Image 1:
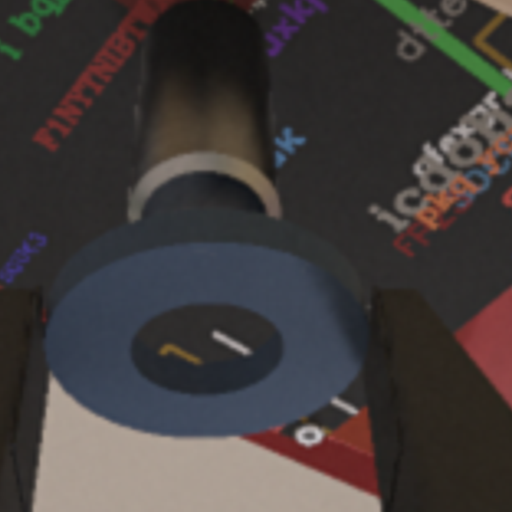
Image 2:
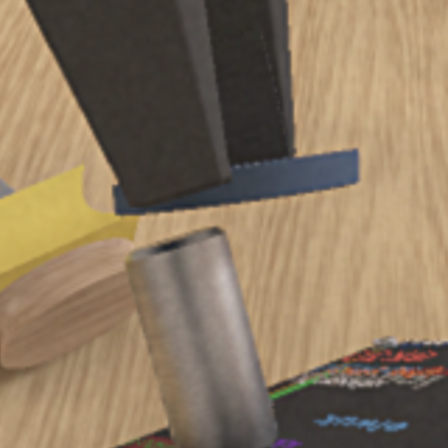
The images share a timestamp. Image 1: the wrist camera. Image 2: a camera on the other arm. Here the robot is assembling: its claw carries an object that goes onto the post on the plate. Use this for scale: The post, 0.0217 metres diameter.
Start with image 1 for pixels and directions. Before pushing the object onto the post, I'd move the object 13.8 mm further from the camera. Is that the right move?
Not yet. That move goes the wrong way. Swing the object's tail end 10° nearer to the camera, pivoting on its leading end. Move the object 13.8 mm nearer to the camera. Then push it straight on.
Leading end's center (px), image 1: (205, 317)
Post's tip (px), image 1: (204, 224)
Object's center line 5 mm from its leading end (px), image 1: (206, 344)
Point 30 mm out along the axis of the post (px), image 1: (204, 372)
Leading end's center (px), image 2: (231, 199)
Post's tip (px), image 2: (172, 238)
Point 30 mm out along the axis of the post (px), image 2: (135, 99)
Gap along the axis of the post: 4.5 mm
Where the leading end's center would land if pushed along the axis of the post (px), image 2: (237, 220)
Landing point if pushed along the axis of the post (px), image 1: (205, 297)
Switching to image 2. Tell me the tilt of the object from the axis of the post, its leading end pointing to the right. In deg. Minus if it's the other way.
-10
